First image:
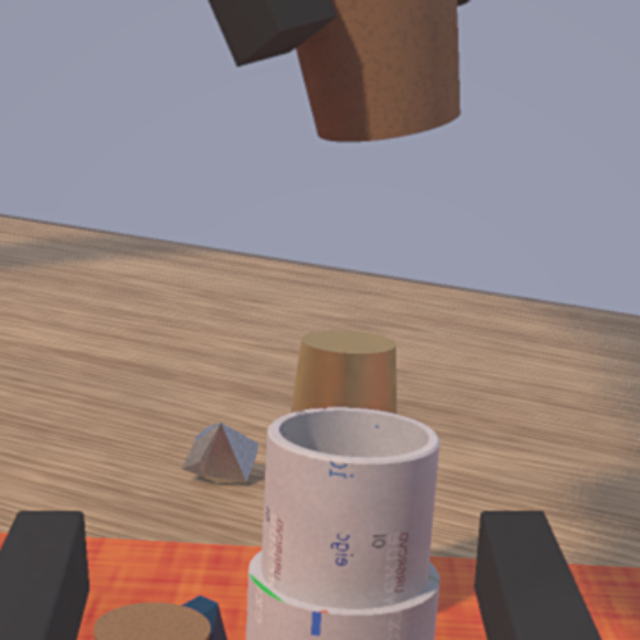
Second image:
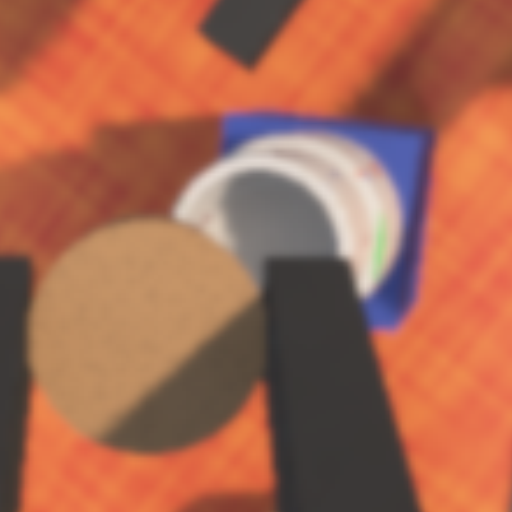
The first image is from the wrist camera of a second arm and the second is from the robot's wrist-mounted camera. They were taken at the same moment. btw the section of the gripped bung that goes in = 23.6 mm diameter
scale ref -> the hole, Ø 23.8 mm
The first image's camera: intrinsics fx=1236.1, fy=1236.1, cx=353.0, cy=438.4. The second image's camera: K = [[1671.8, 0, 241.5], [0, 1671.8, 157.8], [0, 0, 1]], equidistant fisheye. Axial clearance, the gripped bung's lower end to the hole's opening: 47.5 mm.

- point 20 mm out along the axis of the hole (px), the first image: (362, 308)
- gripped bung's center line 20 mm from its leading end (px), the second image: (148, 334)
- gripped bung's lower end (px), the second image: (148, 304)

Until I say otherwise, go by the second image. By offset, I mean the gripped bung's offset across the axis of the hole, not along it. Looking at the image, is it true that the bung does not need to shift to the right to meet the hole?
No

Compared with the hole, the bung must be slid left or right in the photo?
Right
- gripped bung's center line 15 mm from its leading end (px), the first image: (374, 18)

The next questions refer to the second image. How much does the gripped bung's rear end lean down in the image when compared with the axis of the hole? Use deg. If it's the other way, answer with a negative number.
2

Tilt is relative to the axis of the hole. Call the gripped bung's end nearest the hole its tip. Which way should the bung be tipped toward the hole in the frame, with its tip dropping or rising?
dropping

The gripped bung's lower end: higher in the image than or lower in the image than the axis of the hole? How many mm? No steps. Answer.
lower, 1.8 mm

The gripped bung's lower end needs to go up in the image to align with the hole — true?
yes
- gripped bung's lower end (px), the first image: (388, 123)
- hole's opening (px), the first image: (354, 432)
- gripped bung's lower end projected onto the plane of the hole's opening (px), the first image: (367, 425)
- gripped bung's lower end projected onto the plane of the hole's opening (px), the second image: (230, 261)
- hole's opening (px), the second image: (258, 250)
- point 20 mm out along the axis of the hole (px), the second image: (230, 264)

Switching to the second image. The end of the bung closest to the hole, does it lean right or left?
It leans left.

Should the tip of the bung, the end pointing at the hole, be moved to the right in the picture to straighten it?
Yes

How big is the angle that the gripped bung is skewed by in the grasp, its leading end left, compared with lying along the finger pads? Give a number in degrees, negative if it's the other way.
0

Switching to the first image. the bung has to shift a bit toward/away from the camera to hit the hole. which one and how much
toward, 4.0 mm

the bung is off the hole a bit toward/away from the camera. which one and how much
away, 4.0 mm
